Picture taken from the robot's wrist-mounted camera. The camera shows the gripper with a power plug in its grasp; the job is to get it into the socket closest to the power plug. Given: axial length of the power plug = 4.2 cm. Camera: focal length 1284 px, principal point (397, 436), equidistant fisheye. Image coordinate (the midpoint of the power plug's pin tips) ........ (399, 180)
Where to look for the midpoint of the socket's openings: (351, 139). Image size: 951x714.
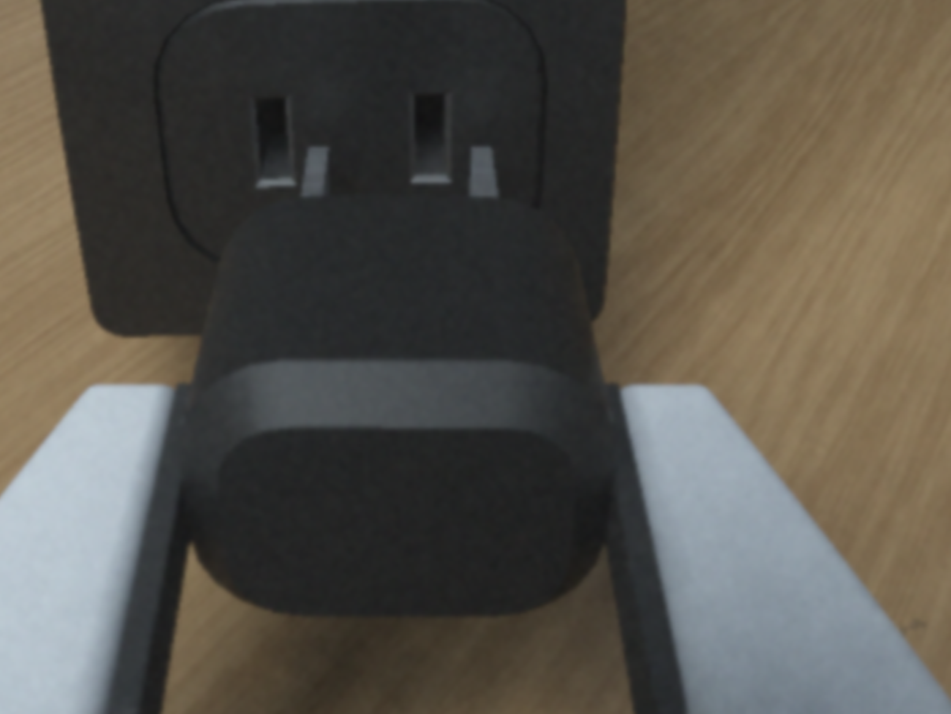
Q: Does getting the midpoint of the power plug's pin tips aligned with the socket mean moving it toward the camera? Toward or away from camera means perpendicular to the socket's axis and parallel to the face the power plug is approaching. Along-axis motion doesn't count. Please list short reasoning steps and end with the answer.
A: Tip at (399, 180), socket at (351, 139)
Gap along the axis ≈ 2.7 mm
Pushed straight in, it lands at (399, 165)
Its miss has a component of 24.0 px away from the camera
Scale that way ≈ 11.04 px/mm
Offset = 24.0 / 11.04 = 2.2 mm
Answer: Yes
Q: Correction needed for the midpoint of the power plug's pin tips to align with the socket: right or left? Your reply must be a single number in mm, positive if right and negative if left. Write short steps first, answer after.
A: Tip at (399, 180), socket at (351, 139)
Gap along the axis ≈ 2.7 mm
Pushed straight in, it lands at (399, 165)
Its miss has a component of 49.4 px right
Scale that way ≈ 12.37 px/mm
Offset = 49.4 / 12.37 = 4.0 mm
Answer: -4.0
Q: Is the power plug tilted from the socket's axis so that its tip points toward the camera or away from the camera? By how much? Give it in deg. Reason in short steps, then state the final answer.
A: Tip at (399, 180)
30 mm back along its center line: (398, 400)
If it were straight, that would be at (400, 409)
The difference has a component of 8.2 px toward the camera
At about 13.3 px/mm, that's 8.2 / 13.3 = 0.6 mm
Its rear end leans asin(0.6 / 30) = 1° that way, so its tip points away from the camera
Answer: 1 degree away
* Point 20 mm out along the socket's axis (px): (342, 266)
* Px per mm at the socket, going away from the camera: 11.1
